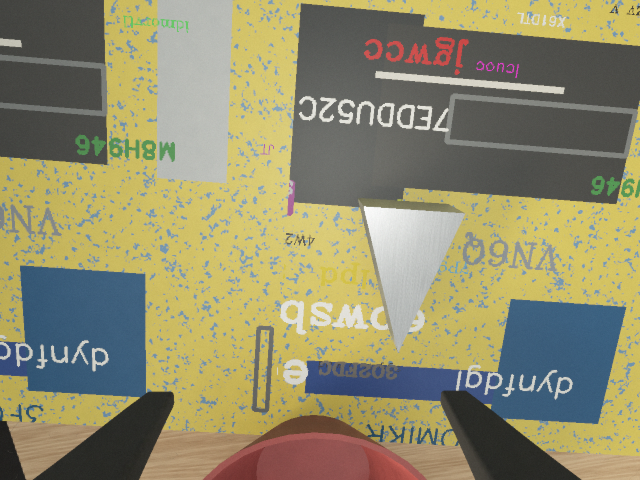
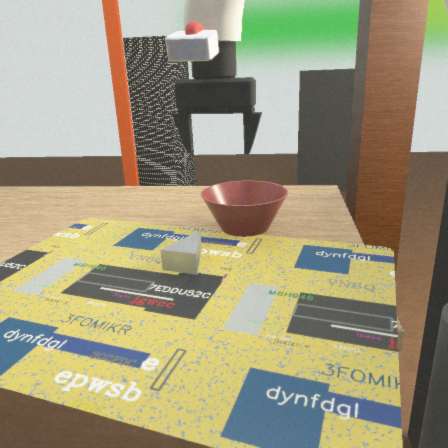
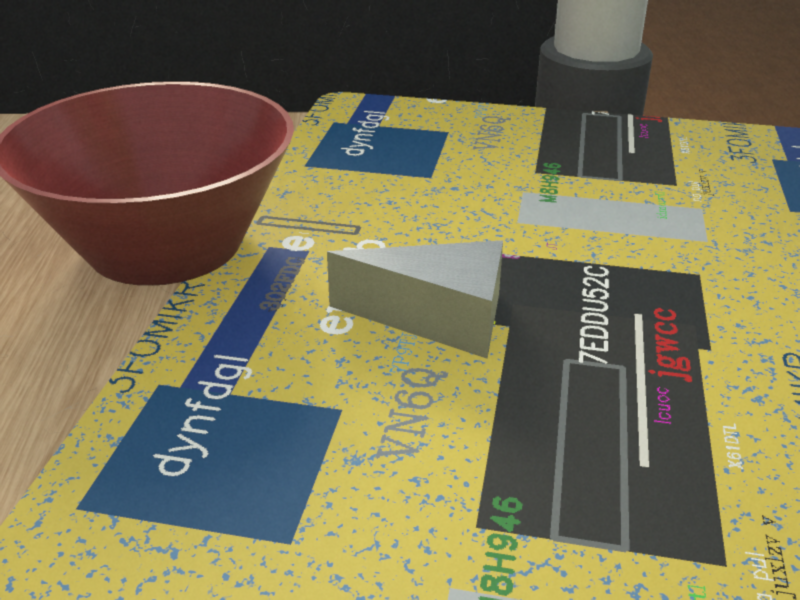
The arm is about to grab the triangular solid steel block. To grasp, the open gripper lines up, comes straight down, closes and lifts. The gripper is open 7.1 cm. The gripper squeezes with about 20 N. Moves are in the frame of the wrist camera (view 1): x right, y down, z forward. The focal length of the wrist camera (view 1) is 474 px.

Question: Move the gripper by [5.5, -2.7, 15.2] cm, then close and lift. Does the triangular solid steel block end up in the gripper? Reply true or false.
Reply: true

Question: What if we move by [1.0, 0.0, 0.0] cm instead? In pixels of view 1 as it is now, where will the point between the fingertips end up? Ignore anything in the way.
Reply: [344, 398]

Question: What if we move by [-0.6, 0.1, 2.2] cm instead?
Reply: [289, 375]

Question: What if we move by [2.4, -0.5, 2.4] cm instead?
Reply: [386, 357]

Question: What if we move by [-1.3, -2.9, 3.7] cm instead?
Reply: [273, 278]

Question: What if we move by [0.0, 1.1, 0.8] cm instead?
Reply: [308, 427]

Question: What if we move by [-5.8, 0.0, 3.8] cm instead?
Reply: [145, 361]

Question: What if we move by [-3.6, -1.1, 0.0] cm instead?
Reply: [172, 355]

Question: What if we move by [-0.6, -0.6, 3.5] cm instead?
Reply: [294, 344]
